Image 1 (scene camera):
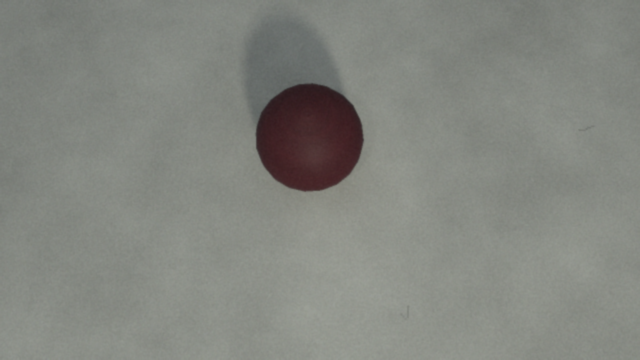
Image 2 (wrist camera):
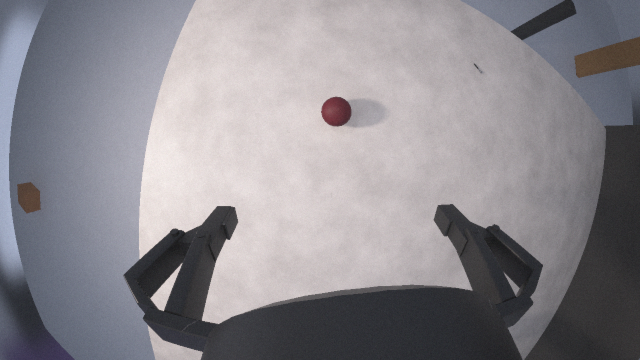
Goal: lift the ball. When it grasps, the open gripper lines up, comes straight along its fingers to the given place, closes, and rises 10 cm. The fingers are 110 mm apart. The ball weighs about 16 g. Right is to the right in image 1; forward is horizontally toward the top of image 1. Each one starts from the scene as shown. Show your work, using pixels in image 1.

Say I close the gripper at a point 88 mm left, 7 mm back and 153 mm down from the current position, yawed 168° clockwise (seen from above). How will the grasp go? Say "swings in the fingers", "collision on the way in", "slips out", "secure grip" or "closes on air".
Open fingertips: [241, 2] and [362, 290]
Their height above the table: 31 mm
Way in: clear.
The fingers overlap it by 5 mm from their tips.
They meet a corner or a slope.
That's too steep for friction to hold.
Answer: slips out

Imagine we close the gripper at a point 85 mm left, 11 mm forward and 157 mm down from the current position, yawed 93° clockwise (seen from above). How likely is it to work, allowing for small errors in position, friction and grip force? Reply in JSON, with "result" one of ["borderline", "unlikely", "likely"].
Open fingertips: [145, 104] and [466, 71]
Their height above the table: 27 mm
Way in: clear.
The fingers overlap it by 11 mm from their tips.
They meet a corner or a slope.
That's too steep for friction to hold.
Answer: {"result": "unlikely"}
